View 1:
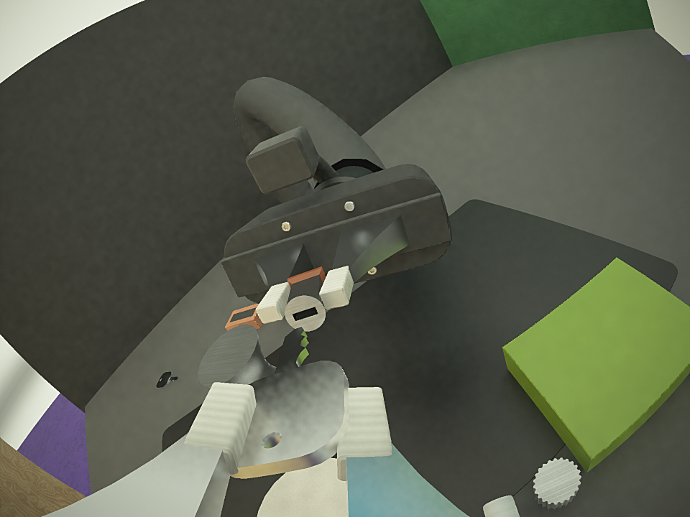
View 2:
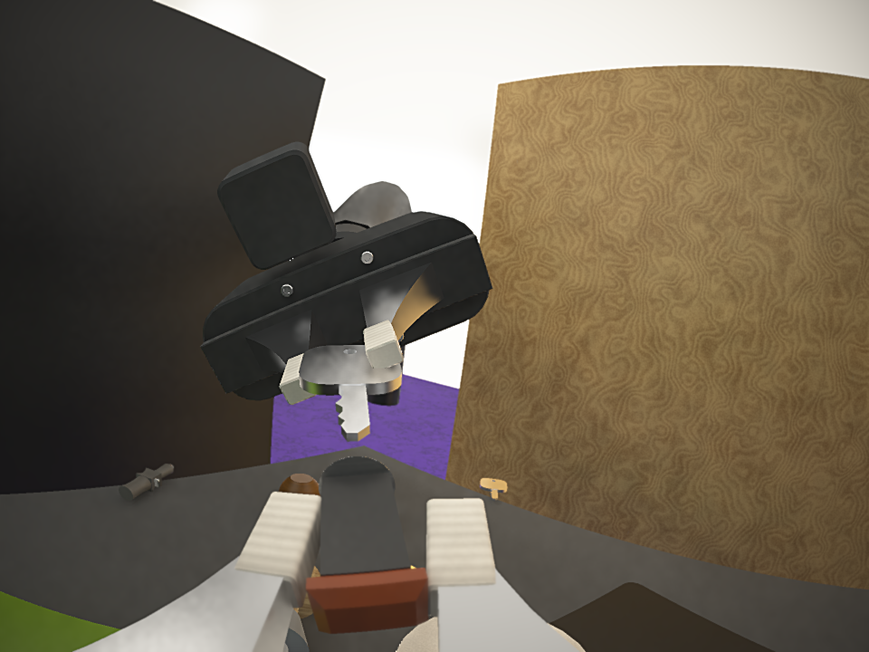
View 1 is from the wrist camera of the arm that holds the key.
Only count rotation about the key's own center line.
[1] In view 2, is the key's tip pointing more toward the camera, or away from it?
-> toward
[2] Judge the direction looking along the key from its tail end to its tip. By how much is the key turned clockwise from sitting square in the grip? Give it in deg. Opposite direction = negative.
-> -22.0
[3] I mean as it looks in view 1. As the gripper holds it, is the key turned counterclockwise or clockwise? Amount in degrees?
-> 22.0 degrees counterclockwise
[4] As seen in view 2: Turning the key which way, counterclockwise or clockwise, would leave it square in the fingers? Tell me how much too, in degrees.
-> 22.0 degrees counterclockwise
